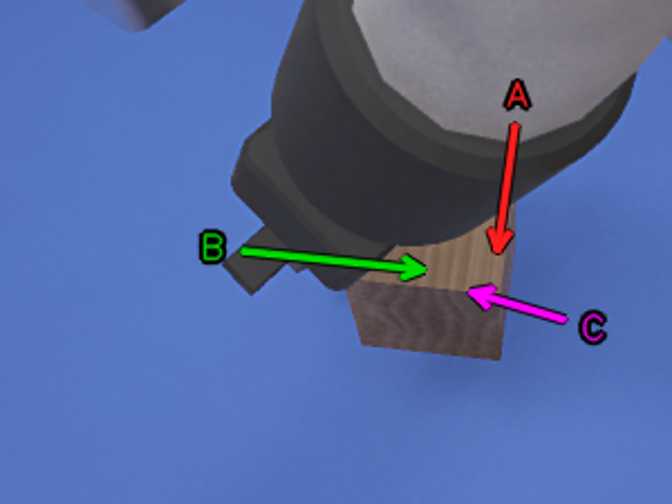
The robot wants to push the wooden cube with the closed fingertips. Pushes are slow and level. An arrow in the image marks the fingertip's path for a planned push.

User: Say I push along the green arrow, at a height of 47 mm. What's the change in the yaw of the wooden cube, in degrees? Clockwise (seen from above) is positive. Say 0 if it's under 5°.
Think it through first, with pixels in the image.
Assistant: The push goes from (243, 251) to (422, 269).
In the image, it goes mostly right.
The center of mass is at (437, 257). Projected to the push's height, it's at (434, 235).
The push's line passes below the center of mass.
Pushing right, below the center of mass, turns it counterclockwise.
Answer: -40
